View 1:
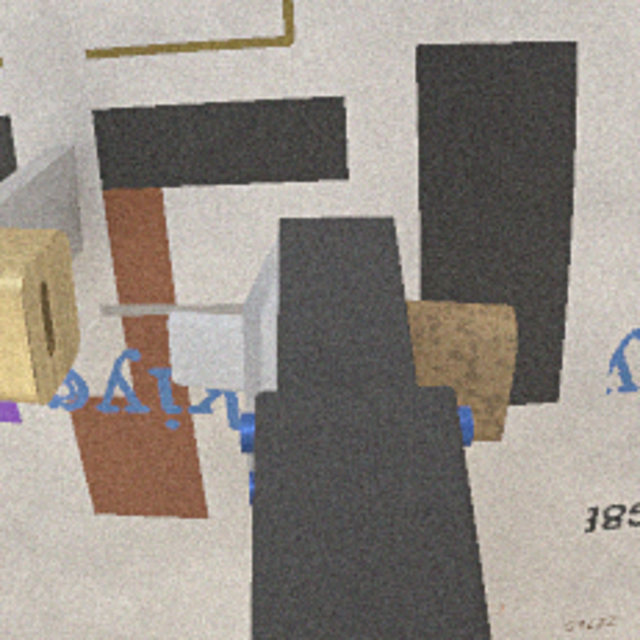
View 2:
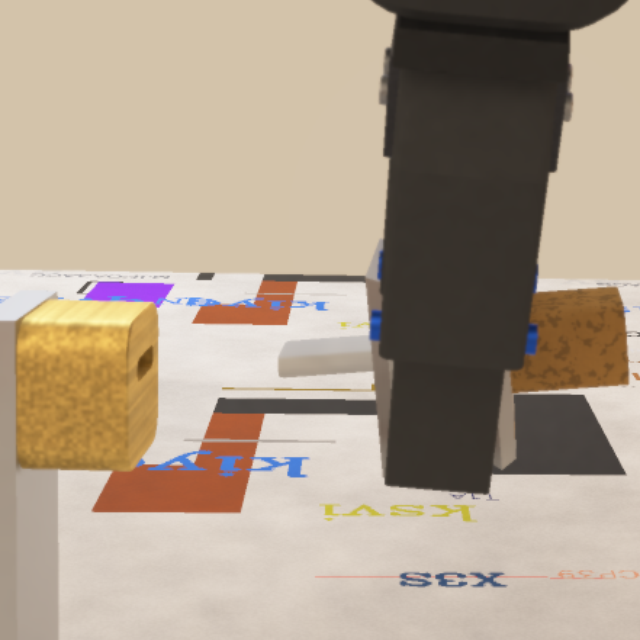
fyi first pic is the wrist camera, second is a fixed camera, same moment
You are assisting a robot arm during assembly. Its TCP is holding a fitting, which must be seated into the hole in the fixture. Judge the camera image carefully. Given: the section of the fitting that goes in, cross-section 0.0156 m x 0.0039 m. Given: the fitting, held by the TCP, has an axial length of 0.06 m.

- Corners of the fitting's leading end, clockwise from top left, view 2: (286, 340), (288, 359), (279, 379), (277, 358)
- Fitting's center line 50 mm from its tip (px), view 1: (447, 371)
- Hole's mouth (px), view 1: (47, 318)
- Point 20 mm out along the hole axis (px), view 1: (147, 324)
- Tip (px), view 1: (173, 347)

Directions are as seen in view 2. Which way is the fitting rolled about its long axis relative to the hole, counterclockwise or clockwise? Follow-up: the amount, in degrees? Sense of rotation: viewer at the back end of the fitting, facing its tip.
Counterclockwise, 2°
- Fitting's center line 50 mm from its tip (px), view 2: (563, 338)

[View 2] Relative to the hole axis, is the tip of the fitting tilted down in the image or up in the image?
Down

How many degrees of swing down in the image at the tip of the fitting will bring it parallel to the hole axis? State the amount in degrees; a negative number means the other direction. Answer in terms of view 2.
-6
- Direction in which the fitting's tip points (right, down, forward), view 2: [-1.00, 0.07, 0.02]

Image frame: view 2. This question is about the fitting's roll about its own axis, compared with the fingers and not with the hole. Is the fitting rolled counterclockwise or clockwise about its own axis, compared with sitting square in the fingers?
Clockwise
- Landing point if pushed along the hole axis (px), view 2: (141, 355)
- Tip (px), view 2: (282, 359)
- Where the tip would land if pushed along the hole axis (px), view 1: (46, 339)
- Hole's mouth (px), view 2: (145, 362)

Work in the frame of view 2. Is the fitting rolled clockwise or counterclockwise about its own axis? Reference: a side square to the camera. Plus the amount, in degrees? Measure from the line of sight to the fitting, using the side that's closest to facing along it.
Counterclockwise, 13°

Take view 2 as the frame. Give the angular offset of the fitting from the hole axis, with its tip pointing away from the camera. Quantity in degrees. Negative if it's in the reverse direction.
+2

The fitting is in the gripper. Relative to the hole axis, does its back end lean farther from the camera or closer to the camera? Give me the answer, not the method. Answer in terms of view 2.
Closer

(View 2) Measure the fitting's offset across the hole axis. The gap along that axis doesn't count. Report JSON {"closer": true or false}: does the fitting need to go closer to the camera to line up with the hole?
{"closer": false}

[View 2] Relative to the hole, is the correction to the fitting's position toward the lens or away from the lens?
Away from the lens
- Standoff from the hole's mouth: 25.0 mm
